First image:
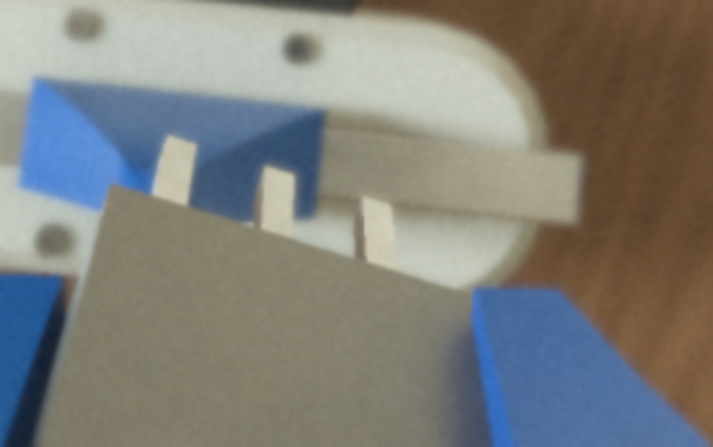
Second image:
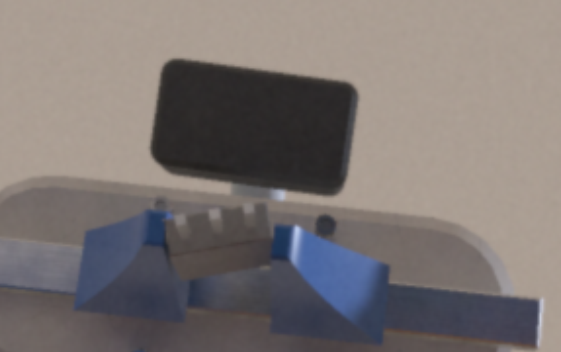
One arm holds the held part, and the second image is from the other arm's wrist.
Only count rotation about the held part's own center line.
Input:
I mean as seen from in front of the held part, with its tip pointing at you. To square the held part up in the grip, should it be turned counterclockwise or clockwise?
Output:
clockwise
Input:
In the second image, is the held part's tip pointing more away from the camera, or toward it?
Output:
toward
